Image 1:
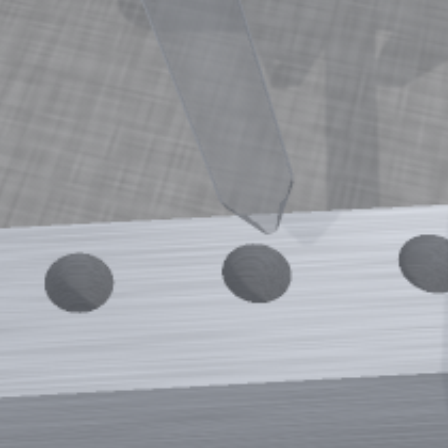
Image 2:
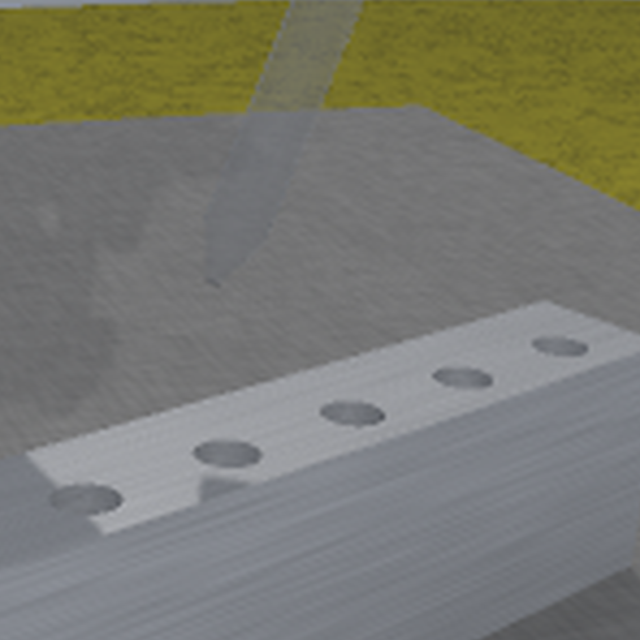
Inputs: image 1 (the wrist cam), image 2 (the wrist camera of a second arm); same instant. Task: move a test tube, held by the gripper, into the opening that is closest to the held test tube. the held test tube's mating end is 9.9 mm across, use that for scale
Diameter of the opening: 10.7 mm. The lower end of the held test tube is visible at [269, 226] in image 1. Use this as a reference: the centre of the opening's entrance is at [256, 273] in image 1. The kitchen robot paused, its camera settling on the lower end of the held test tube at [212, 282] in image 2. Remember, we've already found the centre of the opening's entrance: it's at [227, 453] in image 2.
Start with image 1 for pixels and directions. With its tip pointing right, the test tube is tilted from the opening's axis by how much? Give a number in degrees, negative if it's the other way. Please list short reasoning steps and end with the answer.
Tip at [269, 226]
30 mm back along its center line: [213, 64]
If it were straight, that would be at [304, 78]
The difference has a component of 92.9 px left
At about 9.02 px/mm, that's 92.9 / 9.02 = 10.3 mm
Its back end leans asin(10.3 / 30) = 20° that way, so its tip points right
Answer: 20
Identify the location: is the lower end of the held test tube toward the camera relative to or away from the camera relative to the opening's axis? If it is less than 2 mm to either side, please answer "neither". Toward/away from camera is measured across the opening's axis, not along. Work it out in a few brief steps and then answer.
Image 1: tip at [269, 226], opening at [256, 273]
Image 2: tip at [212, 282], opening at [227, 453]
Let g be the gap along the axis, d the offset away from image 1's camera, and s the offset to the right in image 1
s ≈ 0.3 mm
In image 1 it looks 6.3 mm out along the axis: 0.52 g + 0.85 d = 6.3
In image 2 it looks 26.0 mm out along the axis: 0.91 g - 0.37 d - 0.17 s = 26.0
Solving: g = 25.3 mm, d = -8.1 mm
Answer: toward
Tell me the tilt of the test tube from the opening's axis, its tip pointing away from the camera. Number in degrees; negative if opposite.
-2
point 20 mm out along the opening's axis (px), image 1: [273, 199]
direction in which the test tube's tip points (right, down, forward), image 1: [0.33, 0.58, 0.75]
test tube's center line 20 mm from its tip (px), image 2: [262, 161]
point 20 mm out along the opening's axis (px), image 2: [234, 331]
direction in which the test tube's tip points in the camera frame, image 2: [-0.36, 0.90, 0.26]
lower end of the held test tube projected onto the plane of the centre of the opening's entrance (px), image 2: [206, 434]
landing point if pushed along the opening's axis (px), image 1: [248, 317]
